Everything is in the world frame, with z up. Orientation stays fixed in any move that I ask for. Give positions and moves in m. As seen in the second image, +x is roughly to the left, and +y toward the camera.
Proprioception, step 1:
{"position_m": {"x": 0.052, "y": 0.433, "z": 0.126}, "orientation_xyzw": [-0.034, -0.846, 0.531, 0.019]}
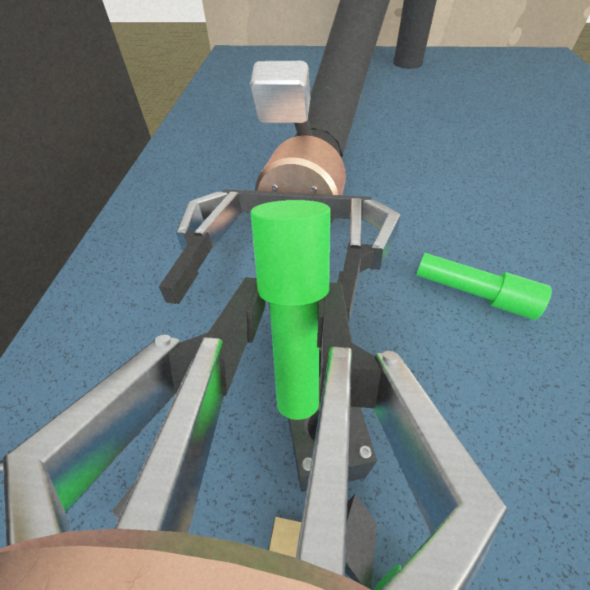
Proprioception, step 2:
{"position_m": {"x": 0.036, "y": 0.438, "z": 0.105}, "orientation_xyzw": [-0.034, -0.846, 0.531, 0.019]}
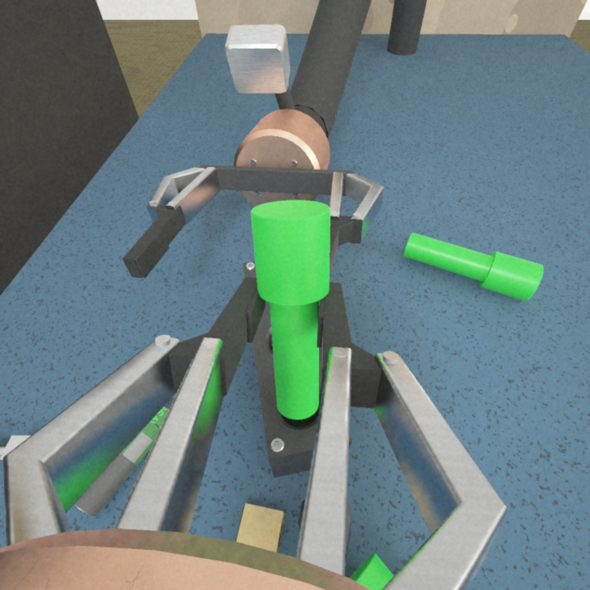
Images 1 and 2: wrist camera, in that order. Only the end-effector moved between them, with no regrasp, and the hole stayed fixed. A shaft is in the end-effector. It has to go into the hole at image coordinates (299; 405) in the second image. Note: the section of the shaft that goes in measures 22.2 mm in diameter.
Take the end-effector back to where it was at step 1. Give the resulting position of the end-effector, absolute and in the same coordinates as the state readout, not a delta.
{"x": 0.052, "y": 0.433, "z": 0.126}
